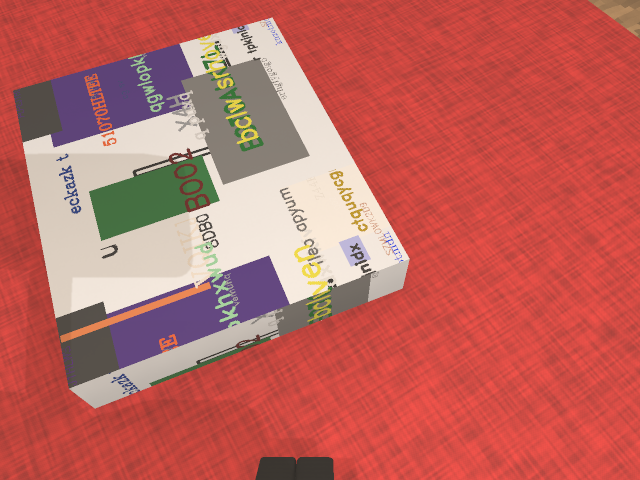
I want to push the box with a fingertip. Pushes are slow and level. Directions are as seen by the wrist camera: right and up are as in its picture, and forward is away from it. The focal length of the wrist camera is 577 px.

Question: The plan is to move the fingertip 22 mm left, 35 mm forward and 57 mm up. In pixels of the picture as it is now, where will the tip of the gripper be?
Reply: (237, 267)

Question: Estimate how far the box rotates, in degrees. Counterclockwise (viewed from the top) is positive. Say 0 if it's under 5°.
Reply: 0

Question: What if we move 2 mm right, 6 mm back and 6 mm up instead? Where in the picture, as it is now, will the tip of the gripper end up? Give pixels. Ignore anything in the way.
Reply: (304, 458)
